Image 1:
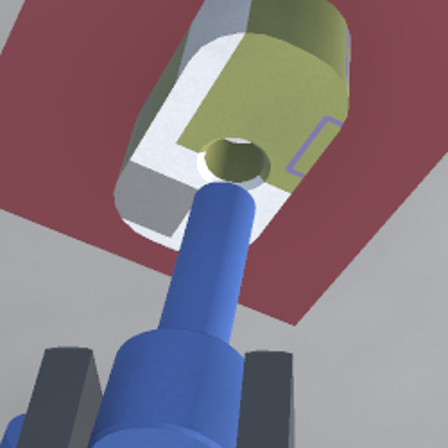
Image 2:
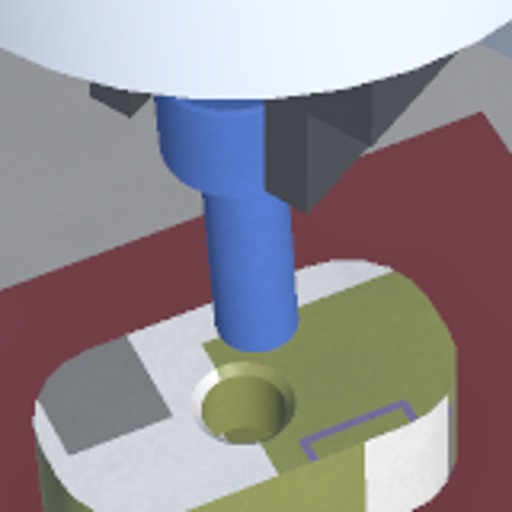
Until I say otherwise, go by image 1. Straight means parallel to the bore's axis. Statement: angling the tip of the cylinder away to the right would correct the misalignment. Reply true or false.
false

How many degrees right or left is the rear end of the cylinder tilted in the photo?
3° left.

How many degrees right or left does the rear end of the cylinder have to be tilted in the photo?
3° right.

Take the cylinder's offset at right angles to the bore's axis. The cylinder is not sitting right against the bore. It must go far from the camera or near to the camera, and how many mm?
Far from the camera, by 3.0 mm.
